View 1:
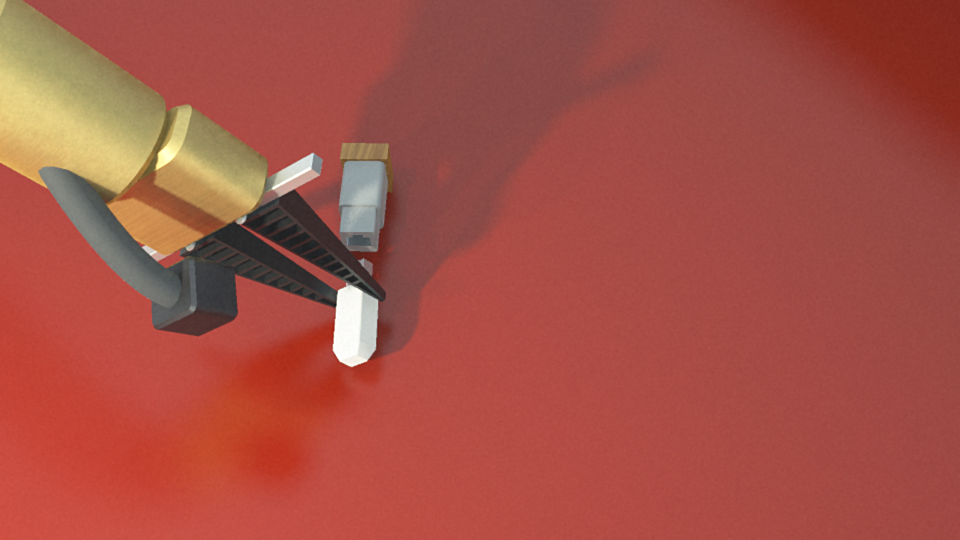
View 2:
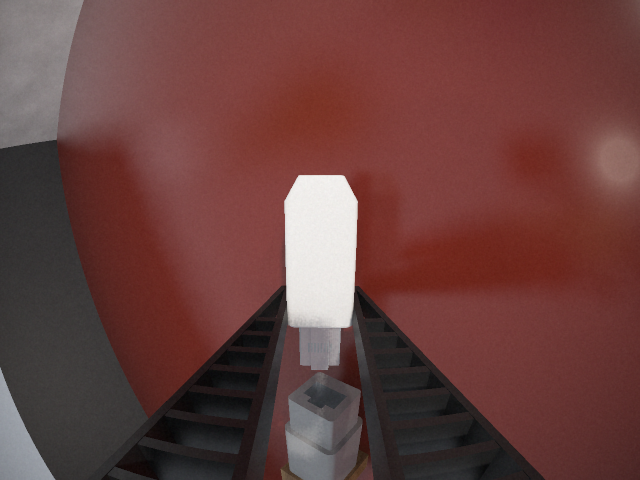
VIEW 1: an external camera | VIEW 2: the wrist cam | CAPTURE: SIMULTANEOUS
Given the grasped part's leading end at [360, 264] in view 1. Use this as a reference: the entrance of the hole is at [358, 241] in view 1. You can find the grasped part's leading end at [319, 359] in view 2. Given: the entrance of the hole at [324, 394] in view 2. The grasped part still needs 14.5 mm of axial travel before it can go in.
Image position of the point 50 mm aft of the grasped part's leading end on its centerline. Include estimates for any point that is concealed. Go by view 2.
[321, 193]
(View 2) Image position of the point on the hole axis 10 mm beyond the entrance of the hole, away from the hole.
[325, 372]
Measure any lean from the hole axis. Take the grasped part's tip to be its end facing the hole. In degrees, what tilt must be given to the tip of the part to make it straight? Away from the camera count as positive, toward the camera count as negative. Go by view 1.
+2°
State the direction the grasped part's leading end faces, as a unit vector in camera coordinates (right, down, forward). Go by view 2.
[-0.01, 0.97, 0.24]
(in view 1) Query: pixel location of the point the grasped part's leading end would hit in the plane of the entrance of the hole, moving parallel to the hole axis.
[362, 241]
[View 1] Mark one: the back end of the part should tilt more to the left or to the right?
left
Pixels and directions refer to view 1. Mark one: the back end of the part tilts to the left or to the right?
right
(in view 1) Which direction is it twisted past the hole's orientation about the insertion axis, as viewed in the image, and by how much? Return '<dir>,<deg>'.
counterclockwise,36
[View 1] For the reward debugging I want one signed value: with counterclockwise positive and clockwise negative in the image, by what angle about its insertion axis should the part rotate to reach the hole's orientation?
-36°
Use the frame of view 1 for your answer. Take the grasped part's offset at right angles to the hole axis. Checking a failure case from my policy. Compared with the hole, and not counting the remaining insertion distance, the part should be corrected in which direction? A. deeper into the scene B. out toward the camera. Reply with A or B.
A
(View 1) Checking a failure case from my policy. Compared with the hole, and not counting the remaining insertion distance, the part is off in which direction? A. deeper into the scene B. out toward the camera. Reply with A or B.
B
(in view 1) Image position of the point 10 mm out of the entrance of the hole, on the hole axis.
[356, 257]
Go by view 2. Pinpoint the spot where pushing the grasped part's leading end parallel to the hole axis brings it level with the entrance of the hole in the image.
[319, 392]
